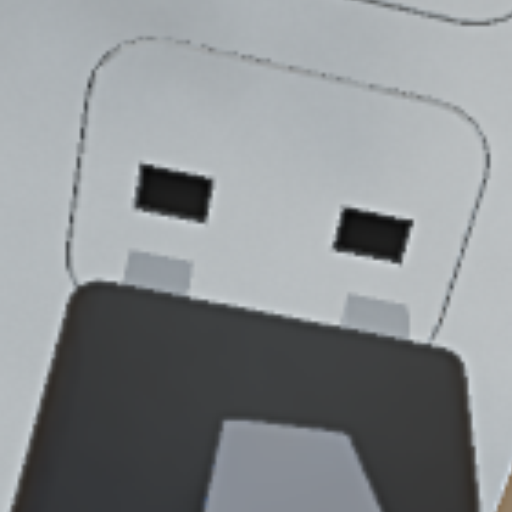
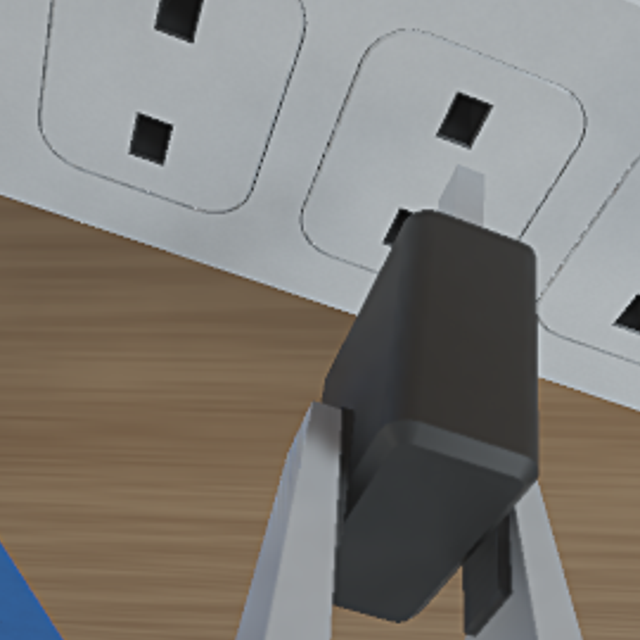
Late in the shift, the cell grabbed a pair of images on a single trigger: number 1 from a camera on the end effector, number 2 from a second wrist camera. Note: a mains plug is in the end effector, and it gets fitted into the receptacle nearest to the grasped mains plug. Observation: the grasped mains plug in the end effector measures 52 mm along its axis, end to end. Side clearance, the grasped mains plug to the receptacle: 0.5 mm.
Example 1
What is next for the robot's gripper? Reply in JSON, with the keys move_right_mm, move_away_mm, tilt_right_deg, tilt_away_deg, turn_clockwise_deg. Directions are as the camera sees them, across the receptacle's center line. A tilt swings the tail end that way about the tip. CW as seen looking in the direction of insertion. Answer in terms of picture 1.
{"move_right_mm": 0.0, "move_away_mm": -0.2, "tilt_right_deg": 0, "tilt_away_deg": 0, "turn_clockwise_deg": 0}

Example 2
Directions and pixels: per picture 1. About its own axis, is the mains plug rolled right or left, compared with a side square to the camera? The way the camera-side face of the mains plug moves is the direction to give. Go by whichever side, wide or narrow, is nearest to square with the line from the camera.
right
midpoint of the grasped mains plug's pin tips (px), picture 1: (267, 291)
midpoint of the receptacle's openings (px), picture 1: (274, 215)
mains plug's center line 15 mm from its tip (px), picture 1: (260, 376)
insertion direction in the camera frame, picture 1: [-0.04, -0.63, 0.78]
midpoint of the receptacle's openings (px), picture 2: (434, 179)
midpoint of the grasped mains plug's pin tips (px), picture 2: (429, 243)
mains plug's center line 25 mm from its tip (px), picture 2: (417, 369)
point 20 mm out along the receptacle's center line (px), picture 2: (426, 264)
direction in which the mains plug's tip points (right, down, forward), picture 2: [0.12, -0.76, 0.63]
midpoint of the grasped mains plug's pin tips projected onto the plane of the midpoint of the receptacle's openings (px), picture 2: (435, 179)
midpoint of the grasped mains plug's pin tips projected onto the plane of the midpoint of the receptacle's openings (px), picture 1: (273, 217)
